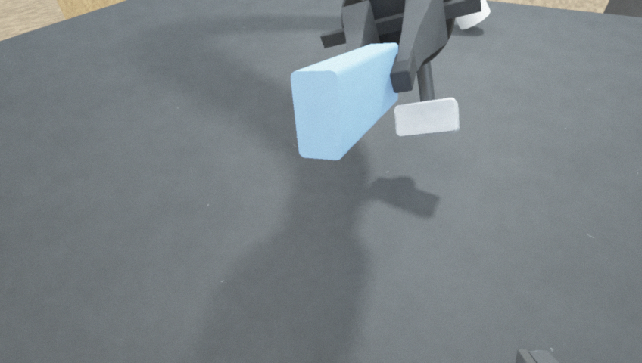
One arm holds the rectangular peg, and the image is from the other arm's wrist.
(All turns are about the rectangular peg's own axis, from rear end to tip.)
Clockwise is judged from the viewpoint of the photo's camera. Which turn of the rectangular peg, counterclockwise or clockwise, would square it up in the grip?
counterclockwise
